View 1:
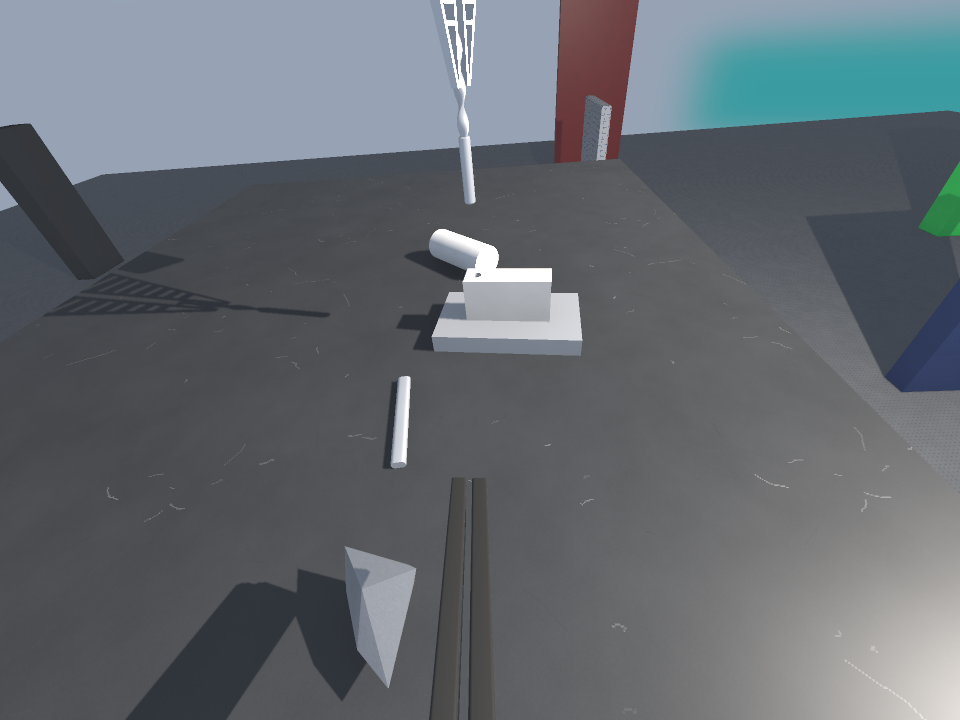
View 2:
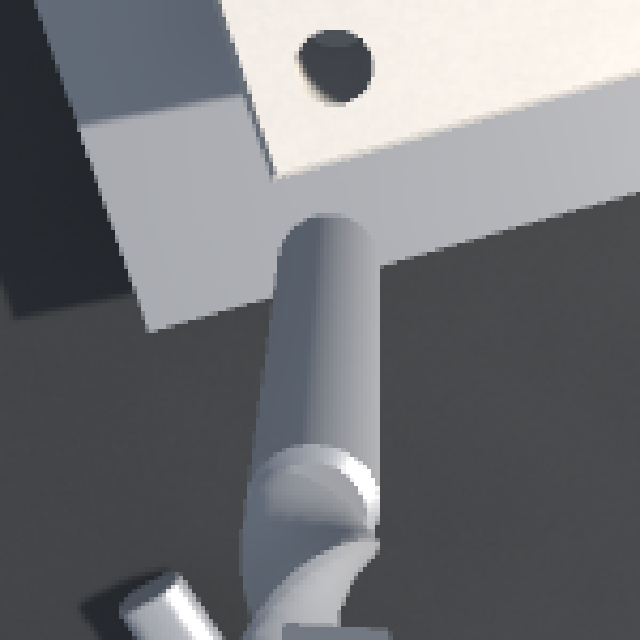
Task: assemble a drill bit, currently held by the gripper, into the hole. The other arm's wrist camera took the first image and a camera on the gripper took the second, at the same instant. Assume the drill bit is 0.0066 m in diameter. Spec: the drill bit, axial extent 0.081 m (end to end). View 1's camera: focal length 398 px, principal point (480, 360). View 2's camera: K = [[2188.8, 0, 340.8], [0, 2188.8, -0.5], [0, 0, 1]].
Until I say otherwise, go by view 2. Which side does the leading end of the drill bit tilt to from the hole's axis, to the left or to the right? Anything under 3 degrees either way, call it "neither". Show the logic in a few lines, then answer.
Leading end at (329, 259)
30 mm back along its center line: (316, 456)
If it were straight, that would be at (322, 457)
The difference has a component of 6.3 px to the left
At about 19.27 px/mm, that's 6.3 / 19.27 = 0.3 mm
Its back end leans asin(0.3 / 30) = 1° that way, so its leading end points to the right
Answer: neither
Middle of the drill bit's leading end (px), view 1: (470, 203)
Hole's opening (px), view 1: (476, 275)
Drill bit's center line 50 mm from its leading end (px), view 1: (461, 107)
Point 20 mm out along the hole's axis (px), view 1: (474, 247)
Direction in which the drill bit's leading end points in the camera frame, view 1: [0.08, 0.78, 0.63]
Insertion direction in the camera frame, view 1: [0.07, 0.77, 0.63]
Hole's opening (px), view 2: (334, 66)
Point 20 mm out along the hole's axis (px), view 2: (332, 132)
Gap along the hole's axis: 48.9 mm
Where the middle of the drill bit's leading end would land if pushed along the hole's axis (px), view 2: (335, 67)
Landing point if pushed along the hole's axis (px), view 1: (476, 275)
